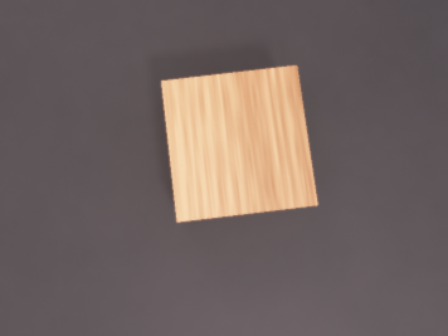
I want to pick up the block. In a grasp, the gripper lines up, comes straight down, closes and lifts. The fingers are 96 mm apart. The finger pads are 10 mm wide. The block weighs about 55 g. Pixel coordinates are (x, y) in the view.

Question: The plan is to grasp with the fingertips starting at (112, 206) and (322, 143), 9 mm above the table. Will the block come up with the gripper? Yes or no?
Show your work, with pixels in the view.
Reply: Way in: clear.
The fingers overlap it by 21 mm from their tips.
Width at the pads: 56 mm
Once gripped, the pads press on it about 10° from head-on.
Weight: about 55 g
Center of mass: (235, 146), 9 mm horizontally from the middle of where it's gripped
The pads can hold that.
Answer: Yes
